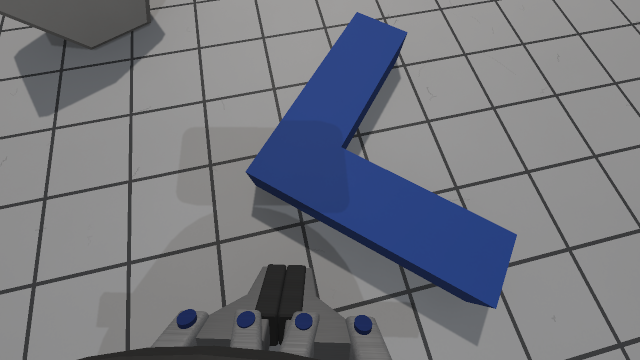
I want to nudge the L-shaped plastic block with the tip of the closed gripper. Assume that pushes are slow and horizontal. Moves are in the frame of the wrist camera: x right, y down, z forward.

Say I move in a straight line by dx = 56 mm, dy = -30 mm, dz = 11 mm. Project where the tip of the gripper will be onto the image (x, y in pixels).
(432, 189)

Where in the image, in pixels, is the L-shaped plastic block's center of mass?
(360, 151)

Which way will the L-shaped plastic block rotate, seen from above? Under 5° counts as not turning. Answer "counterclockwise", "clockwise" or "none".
counterclockwise

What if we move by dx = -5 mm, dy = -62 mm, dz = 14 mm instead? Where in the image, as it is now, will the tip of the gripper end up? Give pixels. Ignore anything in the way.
(279, 110)

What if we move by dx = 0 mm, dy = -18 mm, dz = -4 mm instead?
(285, 228)
